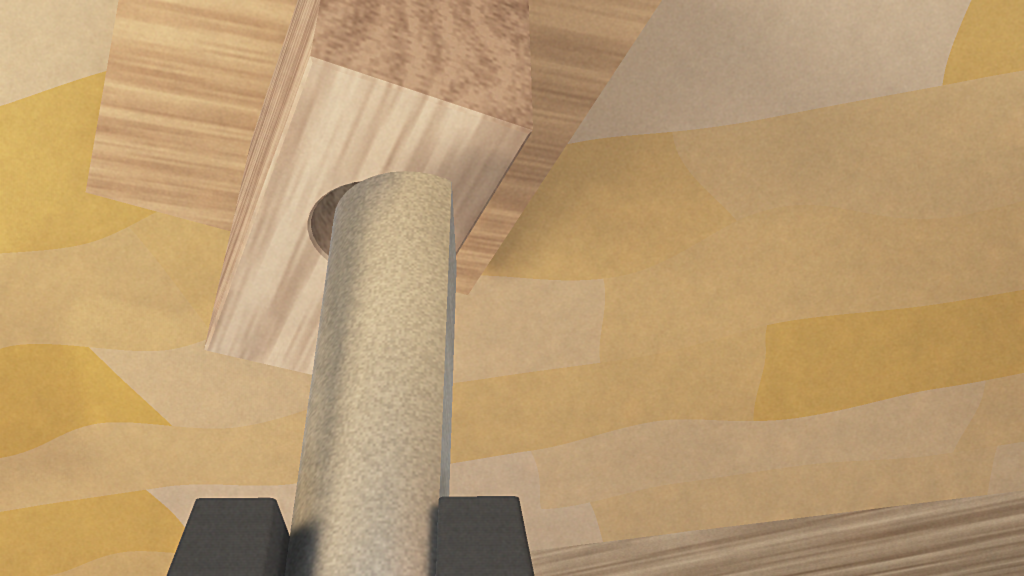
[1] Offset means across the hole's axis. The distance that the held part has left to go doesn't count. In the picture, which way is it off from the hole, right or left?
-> right
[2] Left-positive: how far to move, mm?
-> 3.5 mm
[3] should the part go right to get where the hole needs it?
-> no
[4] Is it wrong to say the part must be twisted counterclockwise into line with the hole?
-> Yes
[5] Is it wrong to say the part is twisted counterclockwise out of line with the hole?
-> No
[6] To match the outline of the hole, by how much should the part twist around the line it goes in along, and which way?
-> Clockwise, 24°.
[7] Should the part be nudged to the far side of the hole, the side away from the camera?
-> Yes
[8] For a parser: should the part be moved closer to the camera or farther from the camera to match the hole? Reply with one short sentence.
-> It should be moved farther from the camera.
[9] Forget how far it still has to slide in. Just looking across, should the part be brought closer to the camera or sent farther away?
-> farther away
